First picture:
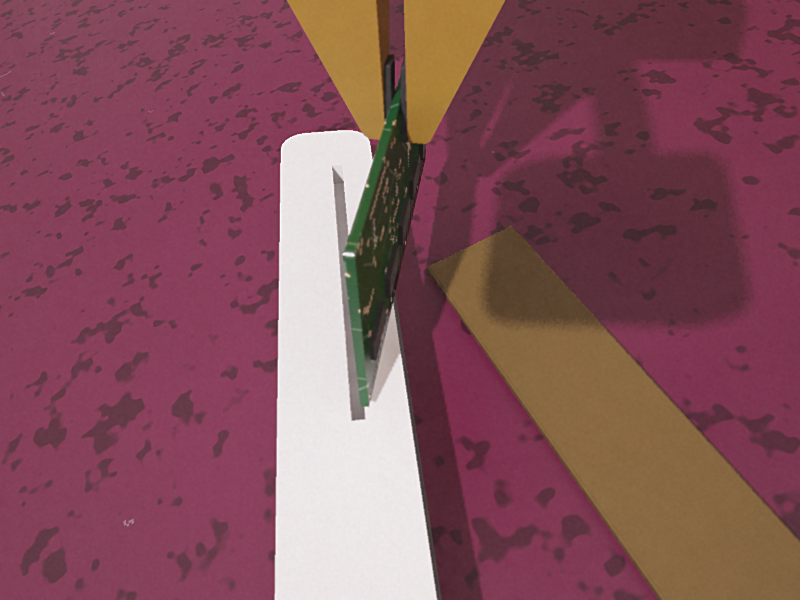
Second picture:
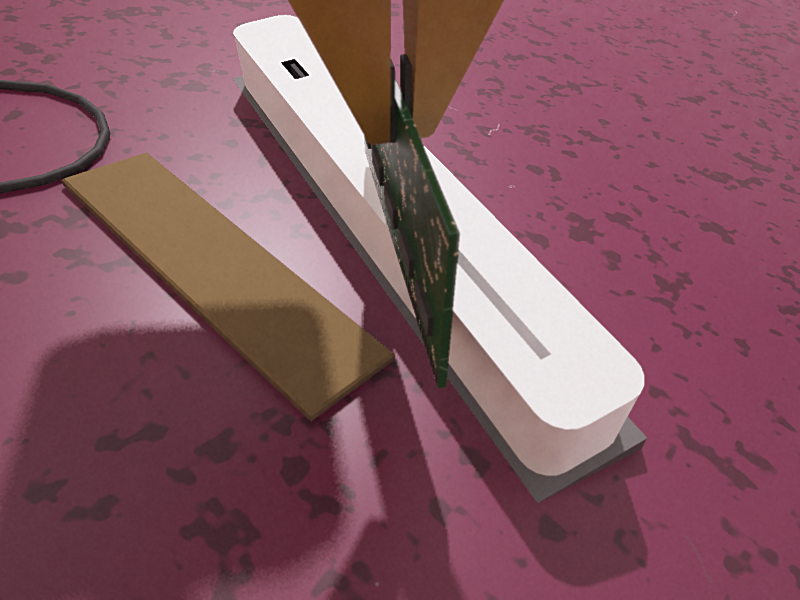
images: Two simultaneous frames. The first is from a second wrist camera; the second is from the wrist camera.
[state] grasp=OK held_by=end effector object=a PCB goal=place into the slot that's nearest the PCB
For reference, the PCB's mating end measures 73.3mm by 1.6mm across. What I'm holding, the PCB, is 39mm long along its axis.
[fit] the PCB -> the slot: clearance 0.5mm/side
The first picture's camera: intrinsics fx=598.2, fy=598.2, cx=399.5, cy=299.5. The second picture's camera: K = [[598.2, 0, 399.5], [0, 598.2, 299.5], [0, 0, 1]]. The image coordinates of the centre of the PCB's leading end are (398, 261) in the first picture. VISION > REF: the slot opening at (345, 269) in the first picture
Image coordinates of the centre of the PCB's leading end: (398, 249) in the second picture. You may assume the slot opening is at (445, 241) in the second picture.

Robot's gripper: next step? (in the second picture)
Turn the PCB 16° counterclockwise, as seen from its tail end. Move the PCB 1.04 cm right and 0.53 cm to the far side. Then push it straight in.

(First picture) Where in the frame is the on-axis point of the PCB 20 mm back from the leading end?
(397, 188)

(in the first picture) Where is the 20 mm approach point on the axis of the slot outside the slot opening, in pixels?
(337, 199)

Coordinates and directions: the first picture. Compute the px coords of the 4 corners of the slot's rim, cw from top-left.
(331, 166), (342, 166), (365, 417), (350, 418)

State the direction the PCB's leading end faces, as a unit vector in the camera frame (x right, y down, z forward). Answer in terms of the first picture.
[0.01, 0.65, 0.76]

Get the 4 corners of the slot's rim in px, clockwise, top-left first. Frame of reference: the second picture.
(367, 158), (376, 155), (550, 352), (539, 358)

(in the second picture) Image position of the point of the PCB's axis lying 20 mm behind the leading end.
(397, 177)

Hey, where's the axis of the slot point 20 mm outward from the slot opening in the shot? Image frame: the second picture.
(449, 169)

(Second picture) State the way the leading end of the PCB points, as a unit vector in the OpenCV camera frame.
[0.01, 0.65, 0.76]

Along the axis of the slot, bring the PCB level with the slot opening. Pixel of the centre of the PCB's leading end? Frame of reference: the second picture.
(398, 256)

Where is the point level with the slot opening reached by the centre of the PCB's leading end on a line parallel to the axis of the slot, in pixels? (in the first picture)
(398, 267)

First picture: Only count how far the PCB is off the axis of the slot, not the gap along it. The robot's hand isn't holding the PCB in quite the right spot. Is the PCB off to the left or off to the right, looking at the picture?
It's off to the right.
